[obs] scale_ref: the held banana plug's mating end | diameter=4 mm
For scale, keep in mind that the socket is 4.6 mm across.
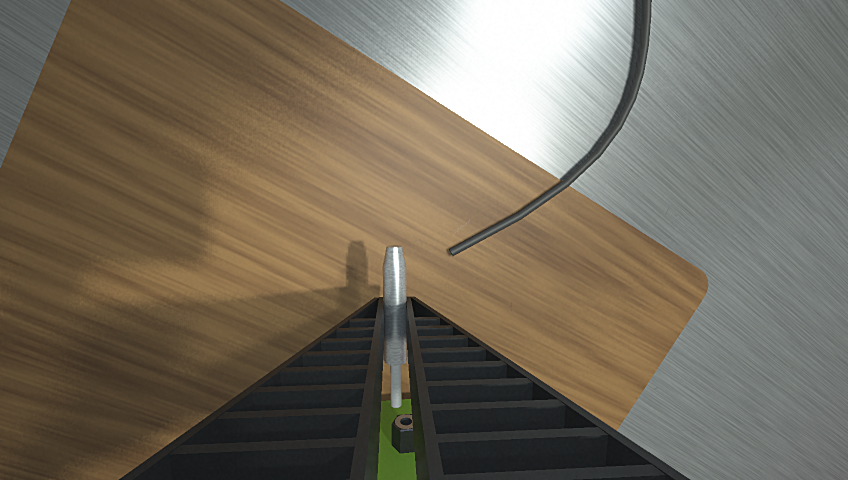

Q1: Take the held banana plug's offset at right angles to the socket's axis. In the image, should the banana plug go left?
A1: No
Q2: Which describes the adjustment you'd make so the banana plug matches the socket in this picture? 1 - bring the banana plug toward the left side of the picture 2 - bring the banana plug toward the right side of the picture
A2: 2
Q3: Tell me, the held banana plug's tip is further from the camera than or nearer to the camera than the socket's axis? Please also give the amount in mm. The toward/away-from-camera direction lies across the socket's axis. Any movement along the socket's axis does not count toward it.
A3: Nearer, 1.1 mm
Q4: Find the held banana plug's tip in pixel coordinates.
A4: (396, 405)
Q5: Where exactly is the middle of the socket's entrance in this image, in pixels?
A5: (406, 421)
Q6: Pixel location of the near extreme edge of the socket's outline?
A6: (406, 425)
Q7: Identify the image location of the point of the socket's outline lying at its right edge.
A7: (412, 421)
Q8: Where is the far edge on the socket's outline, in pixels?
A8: (406, 417)
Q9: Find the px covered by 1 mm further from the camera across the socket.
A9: 1.7
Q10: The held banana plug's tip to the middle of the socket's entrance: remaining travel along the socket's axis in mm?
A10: 7.3 mm
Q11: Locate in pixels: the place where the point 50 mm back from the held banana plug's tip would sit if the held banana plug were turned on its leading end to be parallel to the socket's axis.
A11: (397, 275)
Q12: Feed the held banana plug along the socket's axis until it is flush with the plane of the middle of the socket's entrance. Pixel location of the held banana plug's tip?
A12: (396, 423)
